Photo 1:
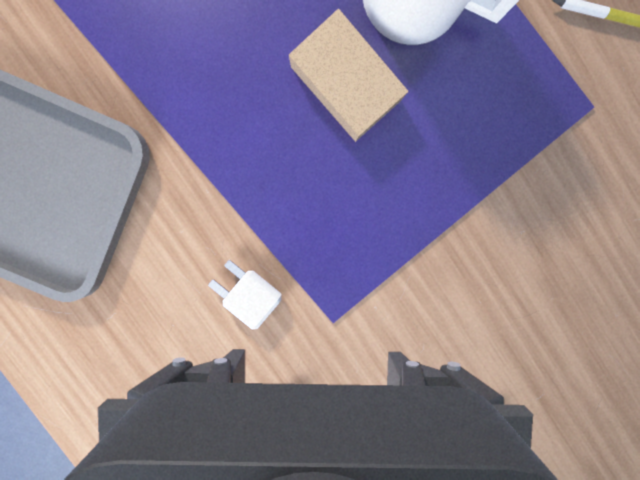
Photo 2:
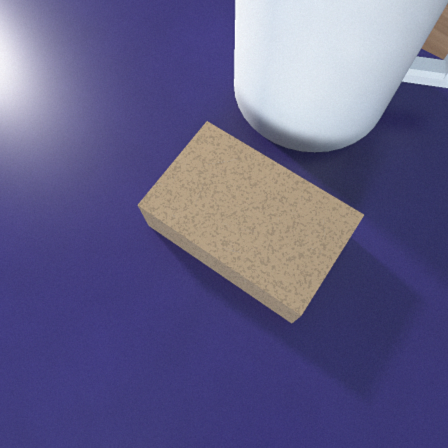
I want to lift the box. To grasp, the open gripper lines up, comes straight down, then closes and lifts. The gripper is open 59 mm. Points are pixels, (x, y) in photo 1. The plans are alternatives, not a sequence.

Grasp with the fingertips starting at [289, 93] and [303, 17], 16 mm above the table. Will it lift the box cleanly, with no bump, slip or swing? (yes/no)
no

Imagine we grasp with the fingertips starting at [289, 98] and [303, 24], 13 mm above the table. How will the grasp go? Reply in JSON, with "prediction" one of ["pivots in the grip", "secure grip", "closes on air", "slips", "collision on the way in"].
{"prediction": "slips"}

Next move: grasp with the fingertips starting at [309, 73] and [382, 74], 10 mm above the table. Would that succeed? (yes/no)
no

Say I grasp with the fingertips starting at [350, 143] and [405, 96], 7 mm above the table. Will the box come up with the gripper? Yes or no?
Yes

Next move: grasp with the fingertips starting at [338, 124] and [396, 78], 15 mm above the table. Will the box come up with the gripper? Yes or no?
Yes
